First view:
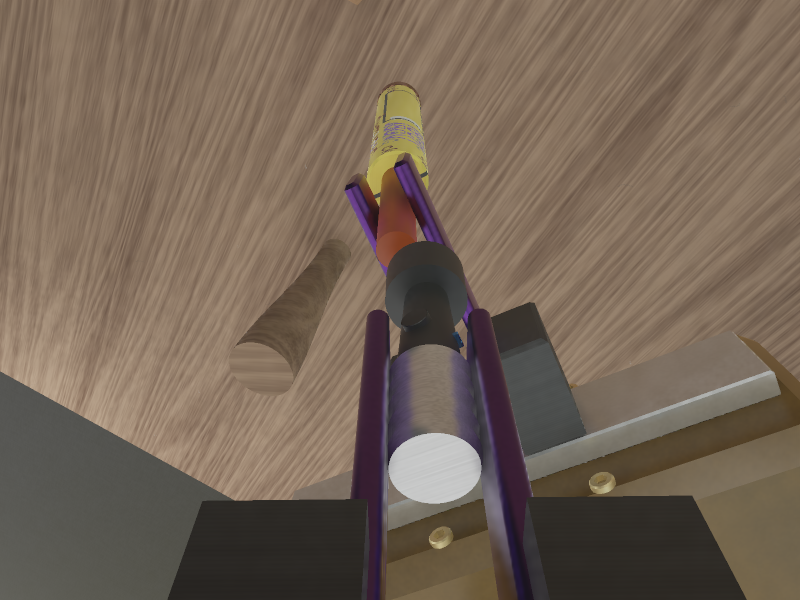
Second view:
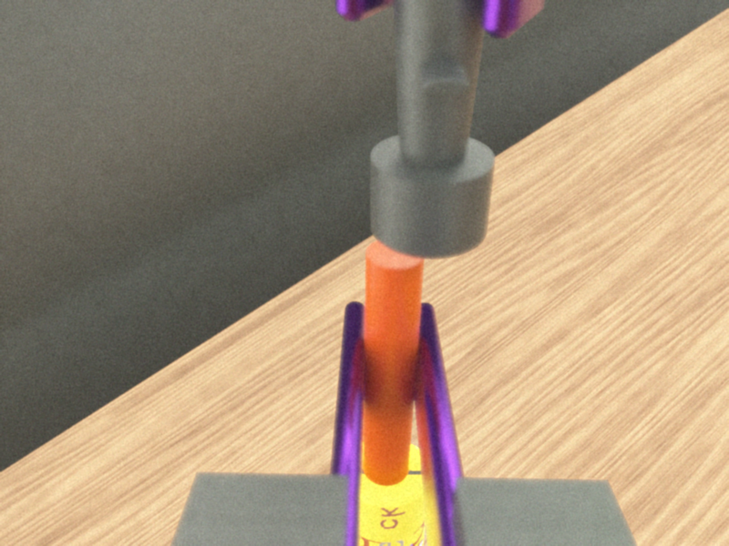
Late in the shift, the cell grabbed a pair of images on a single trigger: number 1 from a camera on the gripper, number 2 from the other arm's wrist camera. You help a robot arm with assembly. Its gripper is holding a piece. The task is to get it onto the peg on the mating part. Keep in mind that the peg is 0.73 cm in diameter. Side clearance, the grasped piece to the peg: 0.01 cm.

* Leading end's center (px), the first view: (425,275)
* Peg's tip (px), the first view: (396,250)
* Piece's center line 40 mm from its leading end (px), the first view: (432,427)
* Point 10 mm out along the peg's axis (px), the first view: (396,274)
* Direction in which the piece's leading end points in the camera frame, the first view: [0.00, -0.49, 0.87]
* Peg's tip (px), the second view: (395,252)
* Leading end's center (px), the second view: (428,228)
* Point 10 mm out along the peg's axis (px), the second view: (398,178)
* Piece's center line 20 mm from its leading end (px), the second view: (438,49)
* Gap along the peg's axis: 5.7 mm
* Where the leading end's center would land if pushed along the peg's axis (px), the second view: (425,270)
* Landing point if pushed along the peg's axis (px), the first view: (424,261)
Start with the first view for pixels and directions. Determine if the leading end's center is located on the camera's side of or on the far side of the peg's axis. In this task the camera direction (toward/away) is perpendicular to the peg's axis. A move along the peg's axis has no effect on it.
Far side
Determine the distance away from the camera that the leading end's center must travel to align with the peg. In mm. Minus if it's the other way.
-2.3
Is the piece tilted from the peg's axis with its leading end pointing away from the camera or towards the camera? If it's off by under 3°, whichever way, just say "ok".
ok
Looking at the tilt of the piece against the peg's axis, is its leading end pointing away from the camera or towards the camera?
Towards
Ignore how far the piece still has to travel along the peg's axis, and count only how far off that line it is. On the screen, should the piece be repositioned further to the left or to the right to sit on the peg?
It should be repositioned further to the left.
